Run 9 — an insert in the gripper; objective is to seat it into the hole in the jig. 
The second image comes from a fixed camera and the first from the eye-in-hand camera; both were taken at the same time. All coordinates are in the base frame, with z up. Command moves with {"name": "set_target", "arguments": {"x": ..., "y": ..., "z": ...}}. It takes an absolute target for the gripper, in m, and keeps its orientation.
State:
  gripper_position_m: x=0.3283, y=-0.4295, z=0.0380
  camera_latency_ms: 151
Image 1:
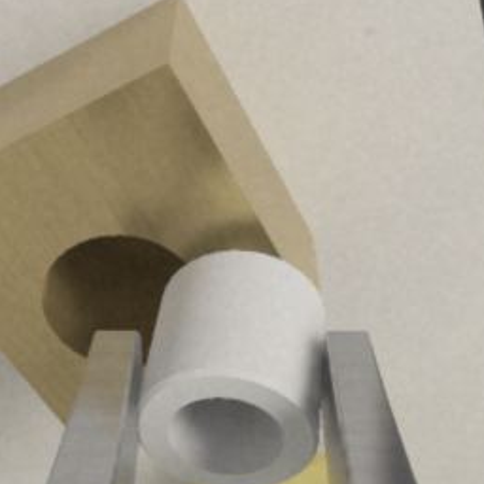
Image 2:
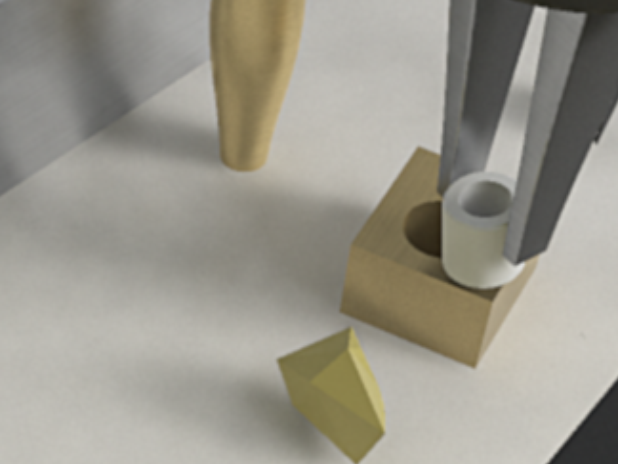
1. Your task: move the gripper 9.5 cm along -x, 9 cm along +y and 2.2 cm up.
{"name": "set_target", "arguments": {"x": 0.2333, "y": -0.3395, "z": 0.0600}}
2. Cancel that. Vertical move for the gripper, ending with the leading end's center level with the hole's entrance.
{"name": "set_target", "arguments": {"x": 0.3283, "y": -0.4295, "z": 0.0353}}
